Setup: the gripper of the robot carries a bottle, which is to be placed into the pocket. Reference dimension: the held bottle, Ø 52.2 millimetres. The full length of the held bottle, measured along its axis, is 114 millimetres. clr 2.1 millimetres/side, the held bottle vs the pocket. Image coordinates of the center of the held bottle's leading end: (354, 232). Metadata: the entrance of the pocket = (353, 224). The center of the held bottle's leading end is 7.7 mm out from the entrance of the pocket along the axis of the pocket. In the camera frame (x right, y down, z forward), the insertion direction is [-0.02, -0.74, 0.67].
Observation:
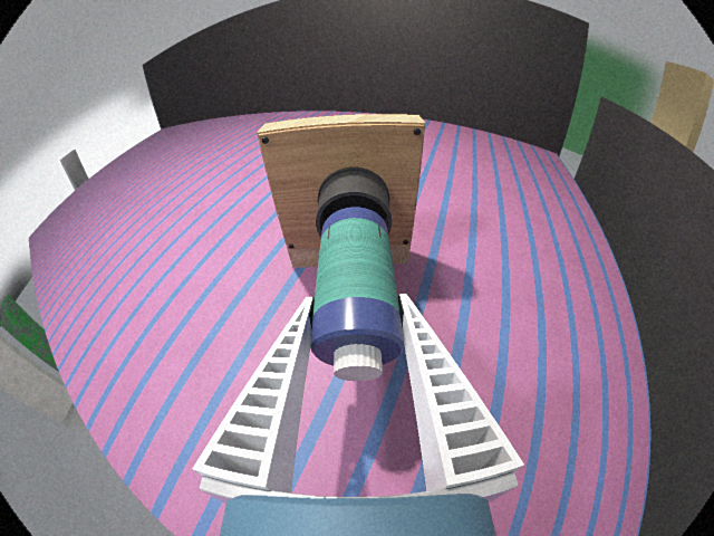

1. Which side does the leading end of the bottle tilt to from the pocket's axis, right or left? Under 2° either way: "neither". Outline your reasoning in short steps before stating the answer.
Leading end at (354, 232)
50 mm back along its center line: (355, 281)
If it were straight, that would be at (355, 281)
The difference has a component of 0.4 px right
At about 1.5 px/mm, that's 0.4 / 1.5 = 0.3 mm
Its back end leans asin(0.3 / 50) = 0° that way
=> neither

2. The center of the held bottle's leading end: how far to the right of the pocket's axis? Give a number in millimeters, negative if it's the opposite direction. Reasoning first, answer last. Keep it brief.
Leading end at (354, 232), pocket at (353, 224)
Gap along the axis ≈ 7.7 mm
Pushed straight in, it lands at (354, 226)
Its miss has a component of 0.8 px right
Scale that way ≈ 1.22 px/mm
Offset = 0.8 / 1.22 = 0.7 mm
=> 0.7

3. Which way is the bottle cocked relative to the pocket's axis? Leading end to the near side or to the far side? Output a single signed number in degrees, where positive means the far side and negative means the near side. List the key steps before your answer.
If it were straight, the bottle would be seen about 40° from end-on
It's seen about 40° from end-on
Its back end leans 40 - 40 = 0°
=> 0

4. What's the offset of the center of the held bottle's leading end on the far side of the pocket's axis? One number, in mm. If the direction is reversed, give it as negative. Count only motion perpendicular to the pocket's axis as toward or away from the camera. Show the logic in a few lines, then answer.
Leading end at (354, 232), pocket at (353, 224)
Gap along the axis ≈ 7.7 mm
Pushed straight in, it lands at (354, 226)
Its miss has a component of 1.9 px to the far side
Scale that way ≈ 0.95 px/mm
Offset = 1.9 / 0.95 = 2.0 mm
=> 2.0
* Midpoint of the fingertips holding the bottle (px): (356, 305)
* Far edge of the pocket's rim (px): (354, 249)
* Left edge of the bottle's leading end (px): (324, 233)
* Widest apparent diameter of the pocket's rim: 69 px
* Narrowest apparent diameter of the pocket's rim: 54 px
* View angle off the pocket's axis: 38°
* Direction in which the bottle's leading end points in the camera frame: [-0.02, -0.74, 0.67]
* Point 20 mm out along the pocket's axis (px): (354, 240)
